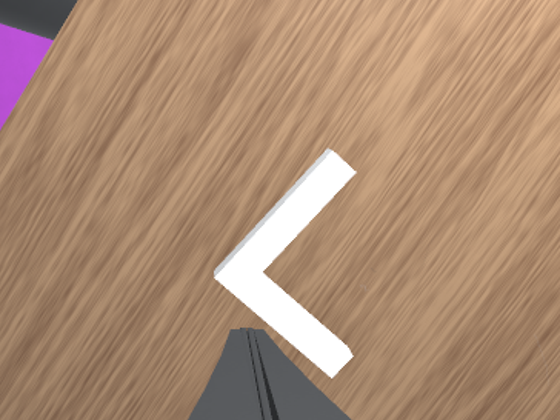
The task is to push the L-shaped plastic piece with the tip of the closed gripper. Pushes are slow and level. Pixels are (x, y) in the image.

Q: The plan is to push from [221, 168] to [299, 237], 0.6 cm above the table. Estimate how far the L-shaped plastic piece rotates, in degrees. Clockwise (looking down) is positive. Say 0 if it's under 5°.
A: 16
